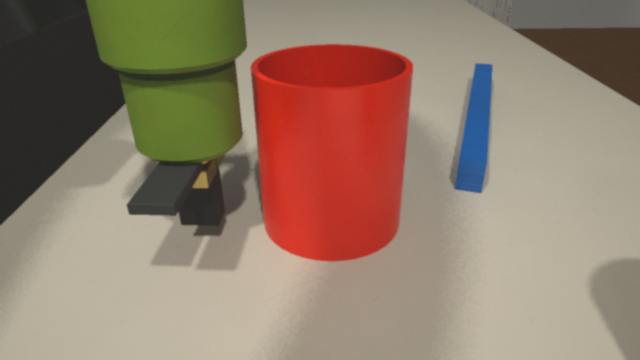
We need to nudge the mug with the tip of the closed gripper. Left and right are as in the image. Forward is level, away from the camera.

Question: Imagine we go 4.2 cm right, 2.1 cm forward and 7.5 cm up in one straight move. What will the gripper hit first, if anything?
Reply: The mug
